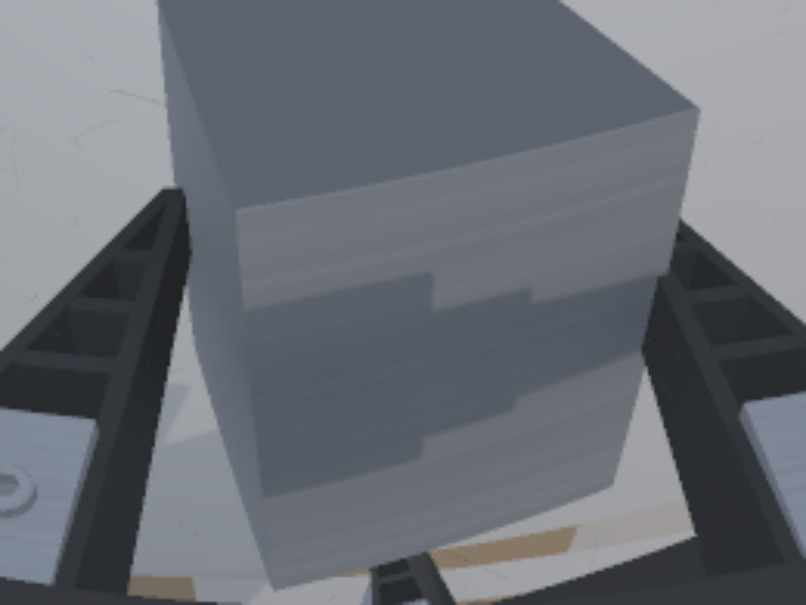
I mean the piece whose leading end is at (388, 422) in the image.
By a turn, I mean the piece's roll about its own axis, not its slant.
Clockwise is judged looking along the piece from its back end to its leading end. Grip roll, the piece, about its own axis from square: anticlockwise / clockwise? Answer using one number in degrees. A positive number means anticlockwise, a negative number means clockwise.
19
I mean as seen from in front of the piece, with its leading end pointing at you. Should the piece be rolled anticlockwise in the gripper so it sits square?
yes
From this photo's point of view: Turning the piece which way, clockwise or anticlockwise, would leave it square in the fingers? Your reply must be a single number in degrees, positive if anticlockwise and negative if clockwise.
-19
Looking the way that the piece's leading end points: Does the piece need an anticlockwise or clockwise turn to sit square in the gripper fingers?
clockwise
